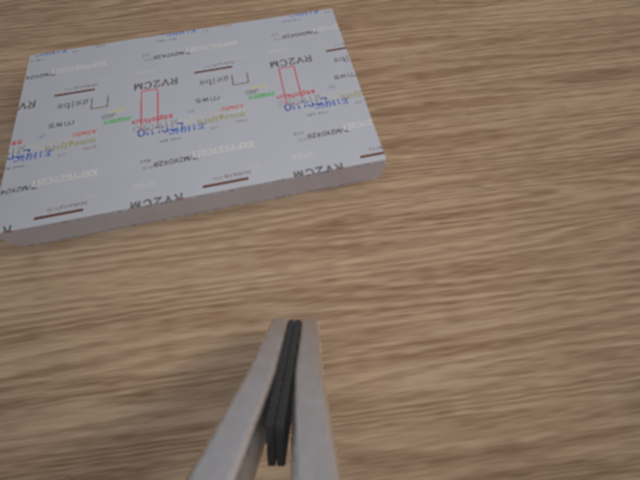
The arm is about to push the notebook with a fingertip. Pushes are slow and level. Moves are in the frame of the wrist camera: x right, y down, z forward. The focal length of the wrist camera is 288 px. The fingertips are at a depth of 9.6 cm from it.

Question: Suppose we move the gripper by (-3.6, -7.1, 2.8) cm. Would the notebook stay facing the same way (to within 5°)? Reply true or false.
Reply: true

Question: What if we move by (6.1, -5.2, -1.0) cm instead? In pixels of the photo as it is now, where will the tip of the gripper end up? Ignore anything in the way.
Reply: (497, 171)
